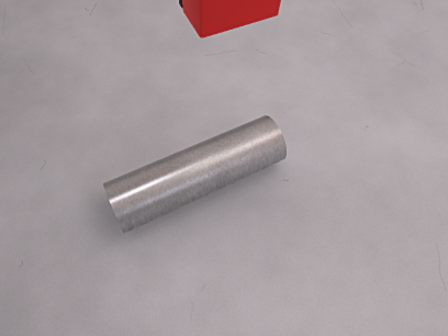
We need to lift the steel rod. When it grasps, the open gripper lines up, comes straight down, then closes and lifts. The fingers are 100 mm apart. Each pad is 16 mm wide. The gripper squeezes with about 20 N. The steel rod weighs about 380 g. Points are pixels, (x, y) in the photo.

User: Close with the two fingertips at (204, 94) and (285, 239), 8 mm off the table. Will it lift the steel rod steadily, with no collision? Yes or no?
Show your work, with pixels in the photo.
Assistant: Way in: clear.
The fingers overlap it by 18 mm from their tips.
Width at the pads: 26 mm
Once gripped, the pads press on it head-on.
Weight: about 380 g
Center of mass: (198, 170), 24 mm horizontally from the middle of where it's gripped
The pads can hold that.
Answer: Yes
